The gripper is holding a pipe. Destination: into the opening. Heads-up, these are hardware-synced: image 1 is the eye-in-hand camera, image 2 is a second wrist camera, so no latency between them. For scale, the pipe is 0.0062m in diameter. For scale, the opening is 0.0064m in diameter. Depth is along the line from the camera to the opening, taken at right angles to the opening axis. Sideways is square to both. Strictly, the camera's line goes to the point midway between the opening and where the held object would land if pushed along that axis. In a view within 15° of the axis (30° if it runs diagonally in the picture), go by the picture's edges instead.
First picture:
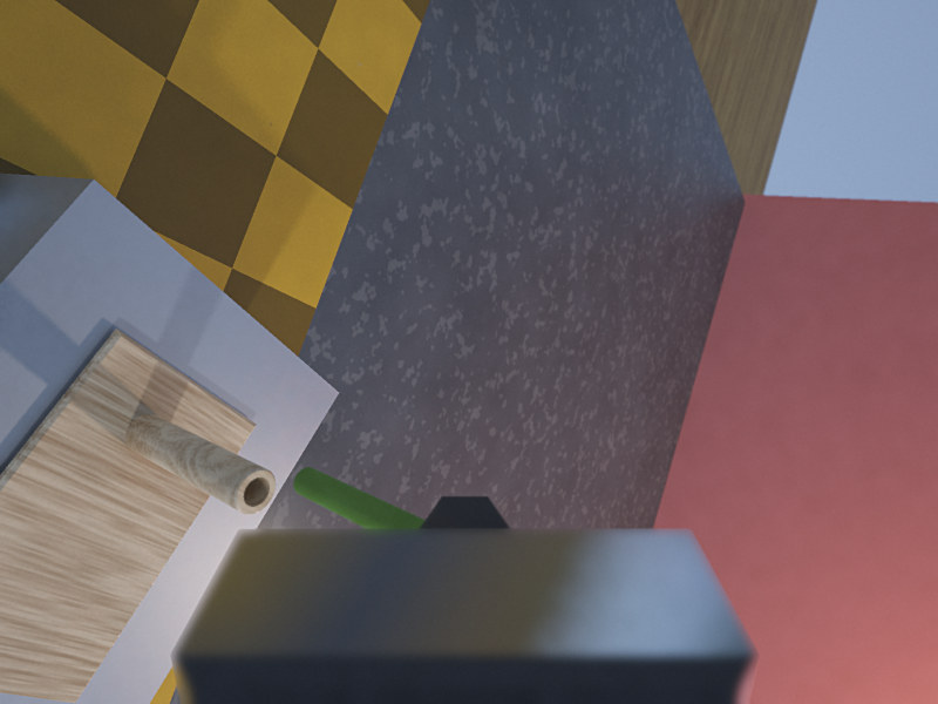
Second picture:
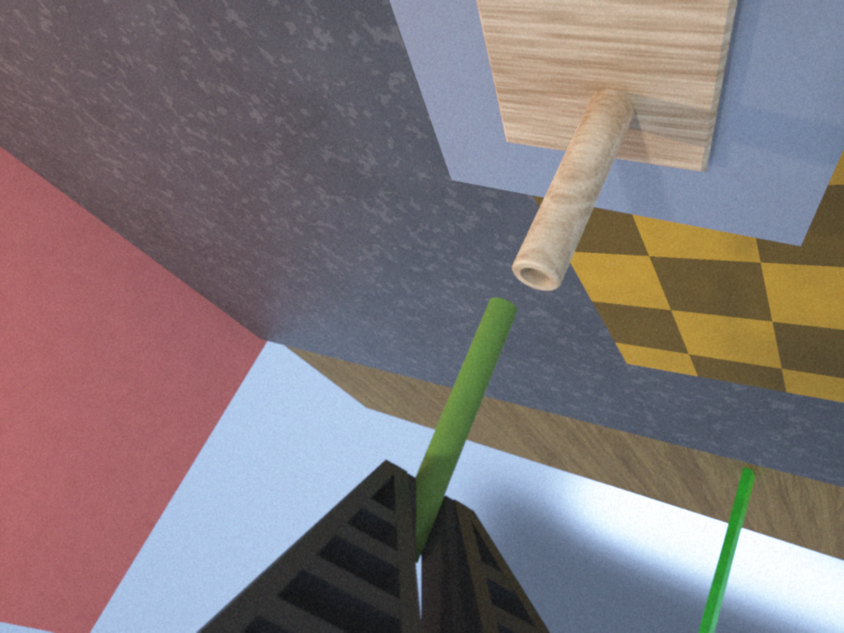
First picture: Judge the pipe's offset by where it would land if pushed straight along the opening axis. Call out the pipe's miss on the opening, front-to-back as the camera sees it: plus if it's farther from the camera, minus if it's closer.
+6 mm
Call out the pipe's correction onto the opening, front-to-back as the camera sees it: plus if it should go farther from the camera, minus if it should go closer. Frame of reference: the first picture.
-6 mm
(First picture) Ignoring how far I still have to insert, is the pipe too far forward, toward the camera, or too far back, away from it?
It's too far back.
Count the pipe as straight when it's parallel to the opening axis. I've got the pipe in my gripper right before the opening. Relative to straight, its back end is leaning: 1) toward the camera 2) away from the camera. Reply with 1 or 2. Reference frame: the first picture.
1
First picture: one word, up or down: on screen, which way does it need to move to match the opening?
down
